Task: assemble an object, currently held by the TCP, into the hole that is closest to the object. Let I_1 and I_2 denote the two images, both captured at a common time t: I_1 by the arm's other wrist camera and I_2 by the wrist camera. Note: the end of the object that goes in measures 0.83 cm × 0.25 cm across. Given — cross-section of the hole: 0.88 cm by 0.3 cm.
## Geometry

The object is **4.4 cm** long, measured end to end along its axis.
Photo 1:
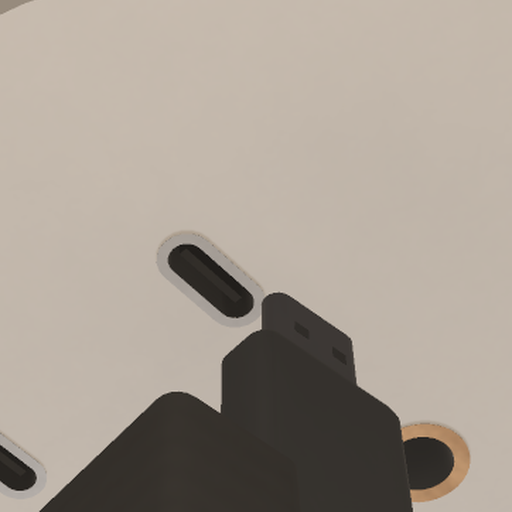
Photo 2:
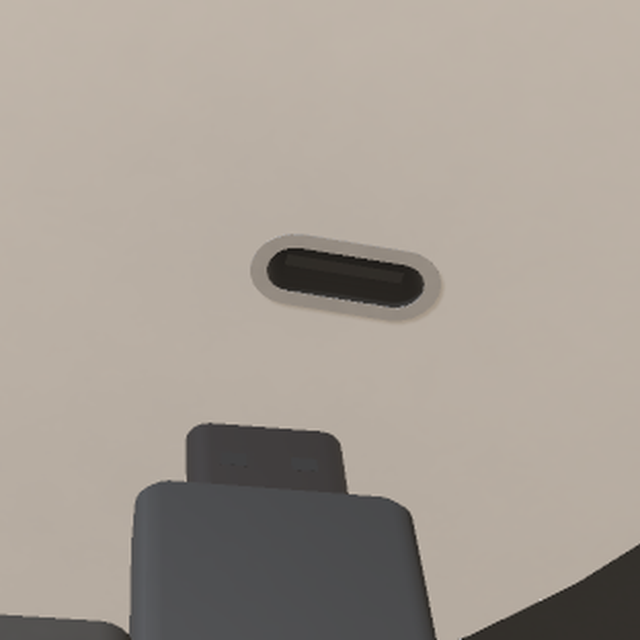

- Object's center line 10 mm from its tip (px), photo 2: [273, 565]
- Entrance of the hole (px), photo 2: [345, 277]
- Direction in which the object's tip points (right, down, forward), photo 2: [0.05, -0.41, 0.91]
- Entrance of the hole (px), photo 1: [211, 281]

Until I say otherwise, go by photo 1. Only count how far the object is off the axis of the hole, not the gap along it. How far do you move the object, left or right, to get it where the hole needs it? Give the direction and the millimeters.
6.9 mm left

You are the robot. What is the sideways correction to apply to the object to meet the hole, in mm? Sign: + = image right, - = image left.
-6.9 mm

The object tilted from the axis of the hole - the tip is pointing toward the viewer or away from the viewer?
Toward

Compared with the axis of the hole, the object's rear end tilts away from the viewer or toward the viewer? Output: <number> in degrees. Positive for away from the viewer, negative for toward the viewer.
5

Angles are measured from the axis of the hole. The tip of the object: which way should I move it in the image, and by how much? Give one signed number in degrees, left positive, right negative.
5°
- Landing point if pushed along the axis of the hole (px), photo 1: [295, 266]
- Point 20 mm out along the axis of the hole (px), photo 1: [225, 443]

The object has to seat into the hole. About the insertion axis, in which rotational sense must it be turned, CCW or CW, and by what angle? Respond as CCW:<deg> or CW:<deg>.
CW:7

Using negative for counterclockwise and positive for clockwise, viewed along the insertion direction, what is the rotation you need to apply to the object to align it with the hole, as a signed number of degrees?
+7°
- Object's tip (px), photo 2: [263, 443]
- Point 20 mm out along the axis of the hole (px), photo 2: [384, 541]
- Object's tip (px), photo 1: [307, 323]
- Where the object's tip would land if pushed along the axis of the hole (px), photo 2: [255, 347]
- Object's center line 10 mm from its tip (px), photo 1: [313, 418]

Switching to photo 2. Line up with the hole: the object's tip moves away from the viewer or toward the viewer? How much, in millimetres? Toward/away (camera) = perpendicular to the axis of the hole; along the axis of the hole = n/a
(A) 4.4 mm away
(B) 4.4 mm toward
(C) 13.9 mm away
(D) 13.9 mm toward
B

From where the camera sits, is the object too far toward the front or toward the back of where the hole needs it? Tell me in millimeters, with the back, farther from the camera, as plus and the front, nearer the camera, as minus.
+4.4 mm
